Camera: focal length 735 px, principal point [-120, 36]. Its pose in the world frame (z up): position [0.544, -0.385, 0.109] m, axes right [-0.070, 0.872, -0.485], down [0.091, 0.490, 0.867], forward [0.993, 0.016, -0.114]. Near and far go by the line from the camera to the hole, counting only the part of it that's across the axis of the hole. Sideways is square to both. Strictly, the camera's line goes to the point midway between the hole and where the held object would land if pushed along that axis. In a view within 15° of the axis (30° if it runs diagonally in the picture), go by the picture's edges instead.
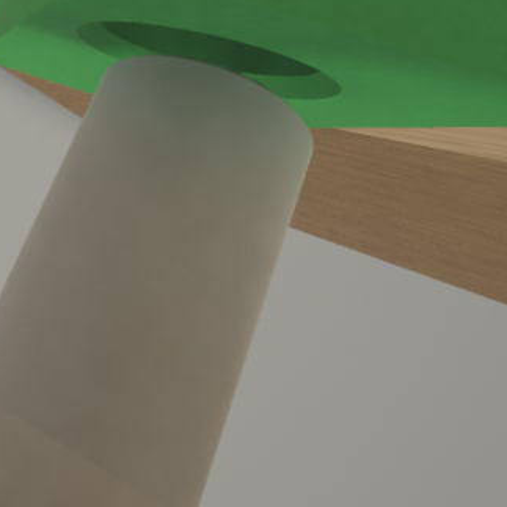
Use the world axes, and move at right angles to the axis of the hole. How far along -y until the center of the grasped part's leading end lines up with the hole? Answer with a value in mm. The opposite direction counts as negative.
1
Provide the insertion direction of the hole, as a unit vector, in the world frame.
[0.01, -0.20, -0.98]
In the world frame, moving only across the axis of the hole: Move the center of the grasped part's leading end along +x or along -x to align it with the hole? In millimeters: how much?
1 mm +x
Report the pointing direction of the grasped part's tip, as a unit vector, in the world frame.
[0.27, 0.05, -0.96]
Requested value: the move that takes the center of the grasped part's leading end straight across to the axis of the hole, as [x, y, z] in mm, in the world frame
[1.1, -1.1, 0.2]
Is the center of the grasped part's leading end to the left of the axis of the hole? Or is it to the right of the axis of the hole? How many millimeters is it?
2 mm right
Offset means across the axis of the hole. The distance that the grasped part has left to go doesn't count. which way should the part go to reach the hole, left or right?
left
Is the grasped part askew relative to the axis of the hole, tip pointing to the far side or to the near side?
Far side
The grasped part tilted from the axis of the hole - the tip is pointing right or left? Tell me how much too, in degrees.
6 degrees right
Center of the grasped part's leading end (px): [202, 109]
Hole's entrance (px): [199, 62]
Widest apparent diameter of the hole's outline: 228 px
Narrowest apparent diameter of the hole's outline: 43 px
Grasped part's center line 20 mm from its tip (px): [133, 282]
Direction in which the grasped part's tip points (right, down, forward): [0.49, -0.78, 0.38]
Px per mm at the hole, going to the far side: 1.9
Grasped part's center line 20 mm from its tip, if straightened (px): [154, 297]
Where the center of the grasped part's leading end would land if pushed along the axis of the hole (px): [214, 64]
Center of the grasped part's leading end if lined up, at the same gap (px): [187, 105]
